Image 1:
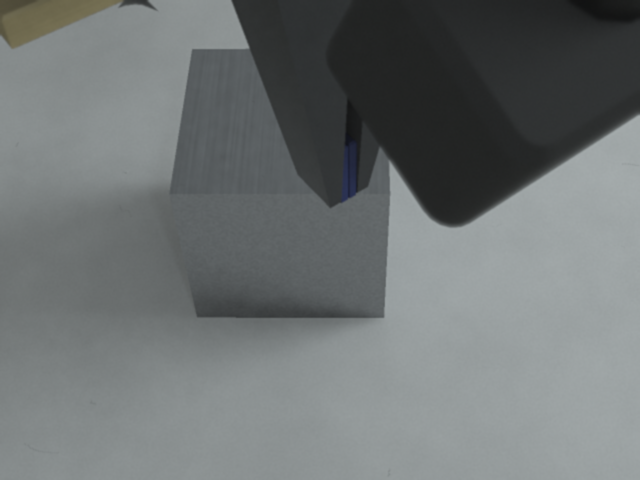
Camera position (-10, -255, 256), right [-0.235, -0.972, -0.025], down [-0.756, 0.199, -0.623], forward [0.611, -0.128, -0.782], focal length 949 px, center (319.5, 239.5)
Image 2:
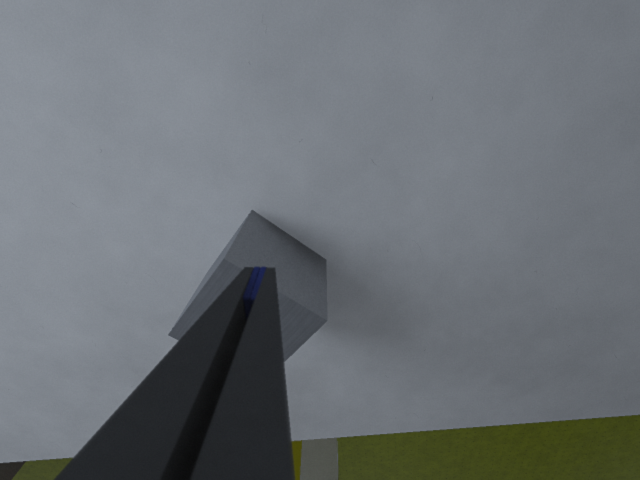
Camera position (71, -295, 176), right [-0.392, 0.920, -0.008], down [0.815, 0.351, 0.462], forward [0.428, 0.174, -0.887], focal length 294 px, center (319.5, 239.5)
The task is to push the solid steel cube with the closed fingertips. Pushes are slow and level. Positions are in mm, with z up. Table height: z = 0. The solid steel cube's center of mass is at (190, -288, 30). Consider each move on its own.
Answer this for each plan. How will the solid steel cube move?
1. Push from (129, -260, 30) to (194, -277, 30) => It slides, and turns clockwise by about 25° (seen from above).
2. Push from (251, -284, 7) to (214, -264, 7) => It slides, and turns counterclockwise by about 30° (seen from above).
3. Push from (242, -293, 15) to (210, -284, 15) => It slides, and turns counterclockwise by about 20° (seen from above).
